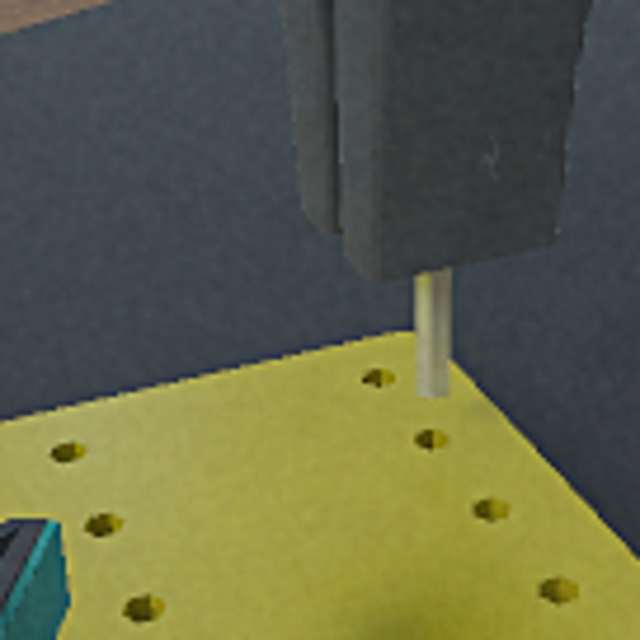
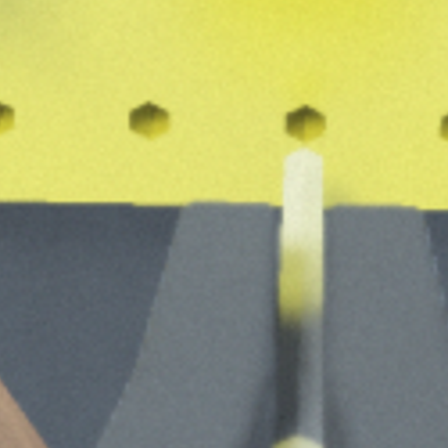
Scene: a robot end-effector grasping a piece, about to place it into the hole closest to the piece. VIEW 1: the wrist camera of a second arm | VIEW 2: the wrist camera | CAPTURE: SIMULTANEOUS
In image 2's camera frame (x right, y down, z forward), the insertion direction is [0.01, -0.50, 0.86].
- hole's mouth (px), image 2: (305, 124)
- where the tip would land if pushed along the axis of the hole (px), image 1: (433, 439)
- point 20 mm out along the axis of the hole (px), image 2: (302, 248)
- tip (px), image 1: (433, 392)
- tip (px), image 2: (304, 164)
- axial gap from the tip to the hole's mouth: 6.7 mm
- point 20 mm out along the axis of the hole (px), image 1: (431, 293)
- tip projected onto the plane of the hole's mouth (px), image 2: (304, 125)
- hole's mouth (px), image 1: (431, 439)
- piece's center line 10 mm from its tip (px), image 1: (433, 318)
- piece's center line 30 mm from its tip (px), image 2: (299, 377)

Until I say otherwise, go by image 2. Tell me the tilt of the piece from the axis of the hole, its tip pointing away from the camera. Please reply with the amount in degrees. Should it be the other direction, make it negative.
0.0
